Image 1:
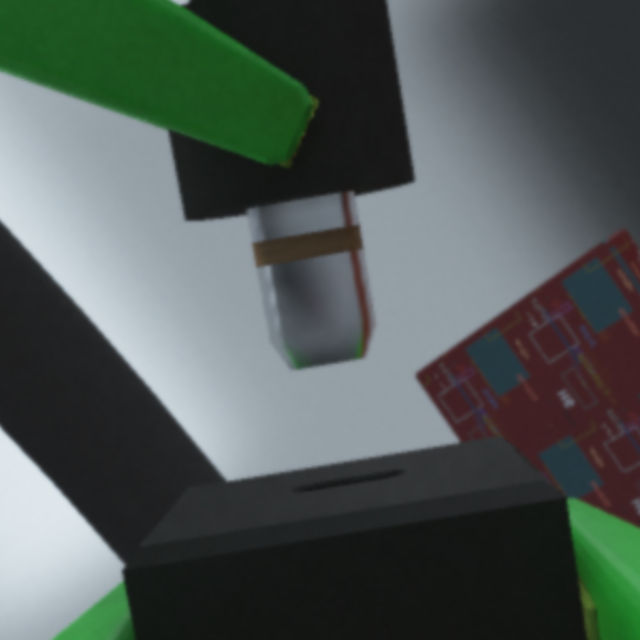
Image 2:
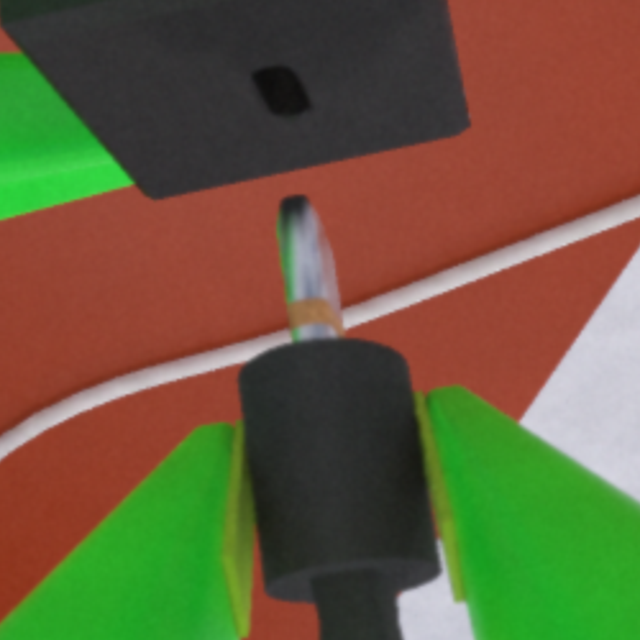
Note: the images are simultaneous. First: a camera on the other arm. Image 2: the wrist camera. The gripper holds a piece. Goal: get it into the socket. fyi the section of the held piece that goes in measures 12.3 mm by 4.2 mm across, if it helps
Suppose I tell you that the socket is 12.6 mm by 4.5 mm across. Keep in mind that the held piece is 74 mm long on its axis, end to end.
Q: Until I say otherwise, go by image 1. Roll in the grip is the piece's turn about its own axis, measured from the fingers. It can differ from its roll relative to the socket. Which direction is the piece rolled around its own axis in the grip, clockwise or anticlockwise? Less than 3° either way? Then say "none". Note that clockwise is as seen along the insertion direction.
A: Anticlockwise

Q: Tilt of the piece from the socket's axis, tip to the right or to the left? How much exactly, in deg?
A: 0°

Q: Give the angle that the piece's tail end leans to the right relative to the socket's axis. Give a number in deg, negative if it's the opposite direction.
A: 0

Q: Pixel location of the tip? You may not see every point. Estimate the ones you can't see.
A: (328, 363)

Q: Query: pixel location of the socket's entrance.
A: (348, 480)

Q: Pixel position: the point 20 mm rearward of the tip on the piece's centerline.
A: (297, 187)

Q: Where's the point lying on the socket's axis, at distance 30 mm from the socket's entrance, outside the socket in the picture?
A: (303, 220)

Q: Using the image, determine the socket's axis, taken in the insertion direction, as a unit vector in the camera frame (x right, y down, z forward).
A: [0.17, 0.97, 0.16]

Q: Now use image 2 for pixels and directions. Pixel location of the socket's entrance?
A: (281, 95)

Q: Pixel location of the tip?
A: (300, 210)

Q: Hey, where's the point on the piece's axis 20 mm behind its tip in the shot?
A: (326, 390)

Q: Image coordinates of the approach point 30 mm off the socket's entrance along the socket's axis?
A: (320, 356)

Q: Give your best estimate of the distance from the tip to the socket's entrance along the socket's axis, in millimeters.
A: 13.7

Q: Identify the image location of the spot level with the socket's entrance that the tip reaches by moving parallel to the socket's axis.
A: (283, 94)

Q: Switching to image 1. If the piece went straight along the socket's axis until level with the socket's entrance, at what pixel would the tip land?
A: (348, 480)
